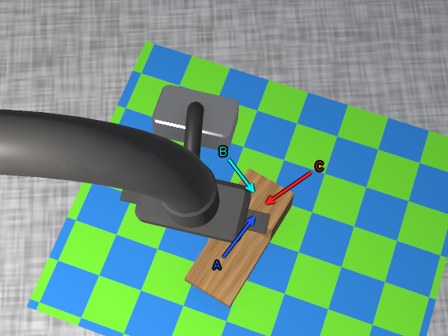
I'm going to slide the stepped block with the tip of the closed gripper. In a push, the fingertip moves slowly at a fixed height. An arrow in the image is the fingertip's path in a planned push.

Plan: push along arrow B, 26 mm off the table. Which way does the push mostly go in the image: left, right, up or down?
down

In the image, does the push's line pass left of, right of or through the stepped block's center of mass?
Right of it

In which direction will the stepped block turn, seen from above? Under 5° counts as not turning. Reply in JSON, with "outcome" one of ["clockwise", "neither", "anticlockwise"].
{"outcome": "clockwise"}
